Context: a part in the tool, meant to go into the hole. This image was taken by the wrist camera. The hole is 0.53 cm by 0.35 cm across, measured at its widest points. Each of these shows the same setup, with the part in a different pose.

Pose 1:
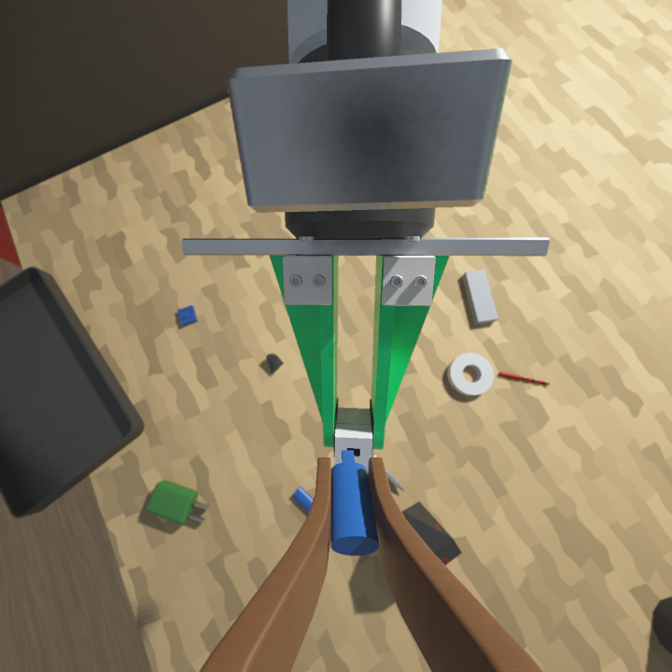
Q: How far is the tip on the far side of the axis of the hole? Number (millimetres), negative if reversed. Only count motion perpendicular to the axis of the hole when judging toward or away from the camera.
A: -2.7
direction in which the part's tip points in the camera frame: [0.00, -0.28, 0.96]

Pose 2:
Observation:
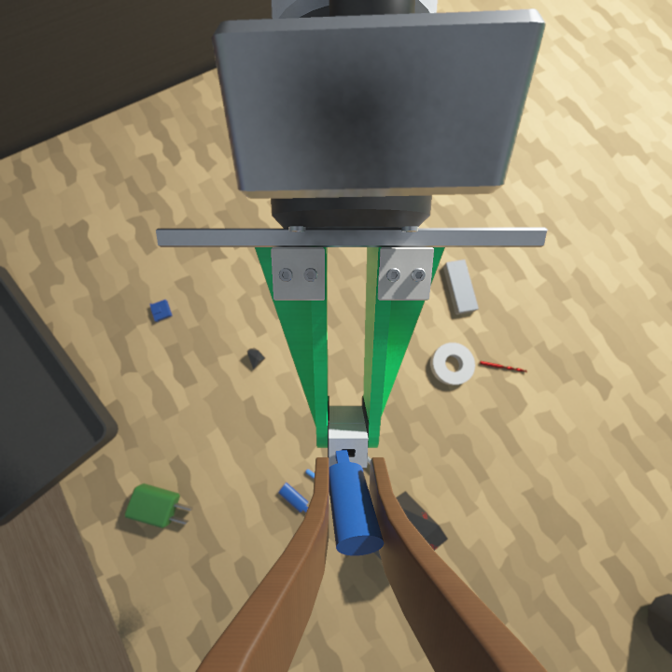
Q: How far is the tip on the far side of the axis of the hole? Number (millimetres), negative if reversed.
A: -0.3
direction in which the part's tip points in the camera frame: [-0.10, -0.28, 0.96]
